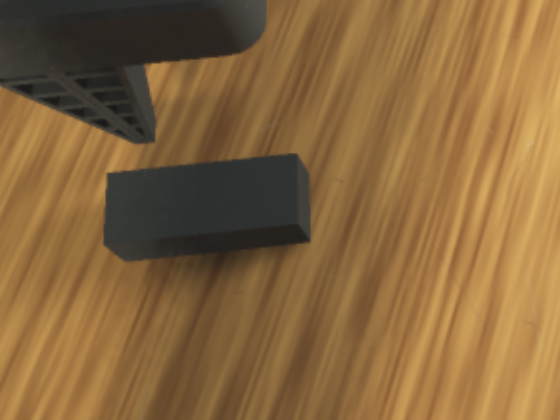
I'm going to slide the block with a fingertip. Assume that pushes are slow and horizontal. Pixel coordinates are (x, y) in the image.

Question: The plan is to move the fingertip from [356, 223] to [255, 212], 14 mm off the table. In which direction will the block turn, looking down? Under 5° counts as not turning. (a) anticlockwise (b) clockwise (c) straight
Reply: c

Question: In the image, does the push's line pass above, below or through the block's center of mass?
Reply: Through it

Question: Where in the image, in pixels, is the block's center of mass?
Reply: [210, 208]
